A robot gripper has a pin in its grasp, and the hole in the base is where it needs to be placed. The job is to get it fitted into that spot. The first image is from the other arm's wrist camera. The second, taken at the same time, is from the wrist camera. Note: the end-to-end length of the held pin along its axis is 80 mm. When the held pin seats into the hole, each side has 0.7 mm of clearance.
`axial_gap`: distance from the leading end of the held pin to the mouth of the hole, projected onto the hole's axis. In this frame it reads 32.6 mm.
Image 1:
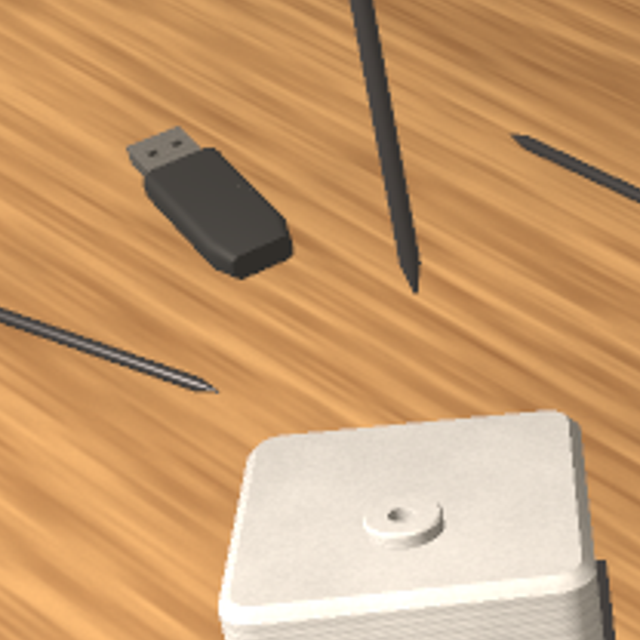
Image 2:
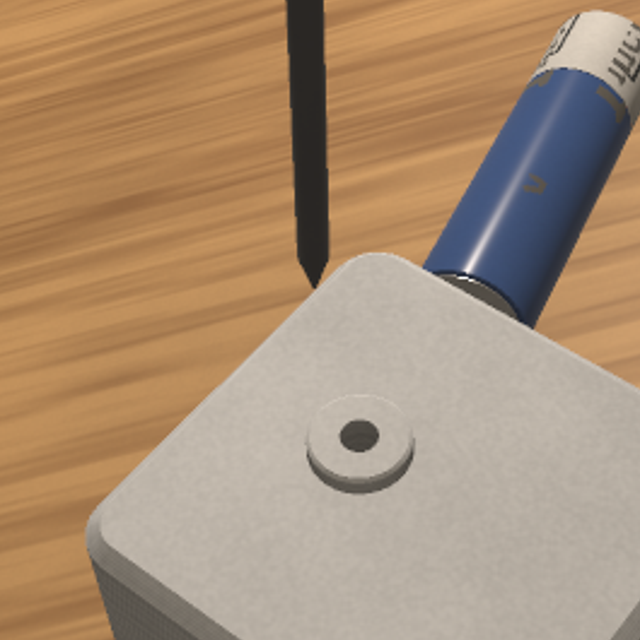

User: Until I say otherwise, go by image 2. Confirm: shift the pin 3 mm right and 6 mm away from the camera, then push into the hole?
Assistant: Not yet. Swing the pin's back end 2° left, pivoting on its tip. Then make that move, and push it straight in.
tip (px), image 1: [415, 294]
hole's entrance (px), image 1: [402, 514]
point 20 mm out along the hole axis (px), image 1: [380, 389]
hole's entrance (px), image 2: [359, 435]
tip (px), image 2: [314, 287]
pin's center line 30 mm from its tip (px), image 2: [306, 37]
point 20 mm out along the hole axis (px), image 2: [350, 318]
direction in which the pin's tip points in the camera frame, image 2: [0.02, 0.67, 0.74]
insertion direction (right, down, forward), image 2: [0.06, 0.67, 0.74]
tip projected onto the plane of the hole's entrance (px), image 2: [334, 487]
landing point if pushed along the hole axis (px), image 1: [449, 503]
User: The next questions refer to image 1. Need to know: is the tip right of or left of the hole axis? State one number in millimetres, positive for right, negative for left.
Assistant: 7
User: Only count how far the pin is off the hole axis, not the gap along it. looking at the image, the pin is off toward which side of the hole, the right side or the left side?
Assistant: the right side
